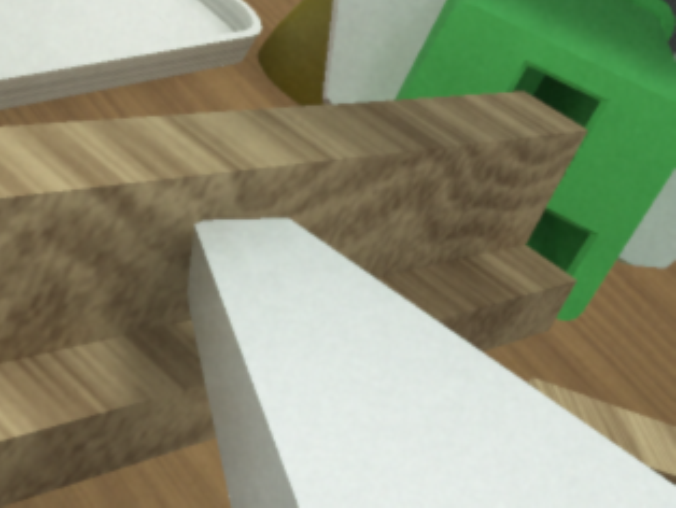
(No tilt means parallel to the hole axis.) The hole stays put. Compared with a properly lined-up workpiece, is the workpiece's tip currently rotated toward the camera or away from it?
The tip is rotated 15° away from the camera.
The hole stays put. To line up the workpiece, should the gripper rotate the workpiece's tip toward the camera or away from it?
Rotate the tip 15° toward the camera.
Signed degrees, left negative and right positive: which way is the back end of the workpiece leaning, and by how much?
-26°
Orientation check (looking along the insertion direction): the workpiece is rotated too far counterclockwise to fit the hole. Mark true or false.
True
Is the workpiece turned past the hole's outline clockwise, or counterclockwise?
counterclockwise
